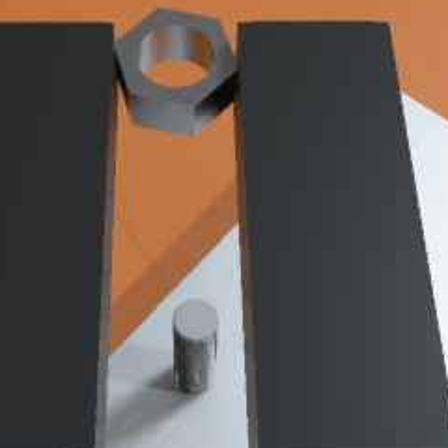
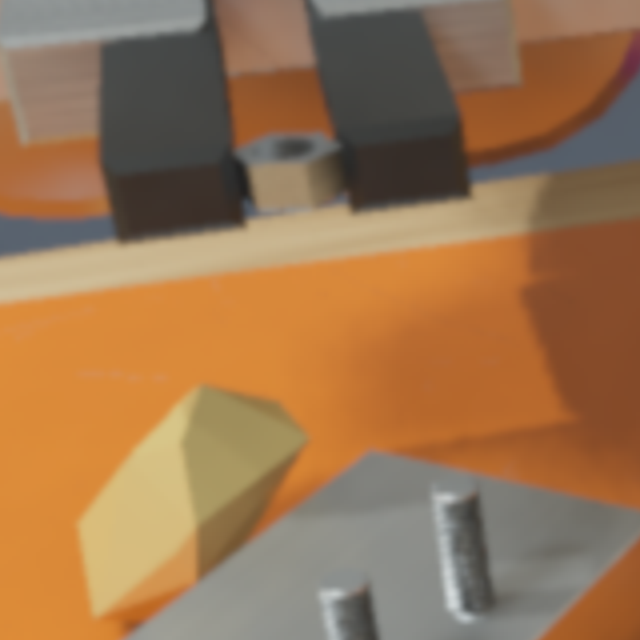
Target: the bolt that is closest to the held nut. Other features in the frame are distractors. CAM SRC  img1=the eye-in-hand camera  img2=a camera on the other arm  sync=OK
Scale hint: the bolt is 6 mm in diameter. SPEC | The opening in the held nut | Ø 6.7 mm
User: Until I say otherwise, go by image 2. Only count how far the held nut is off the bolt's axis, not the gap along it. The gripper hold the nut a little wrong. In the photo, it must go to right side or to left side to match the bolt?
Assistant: Left side
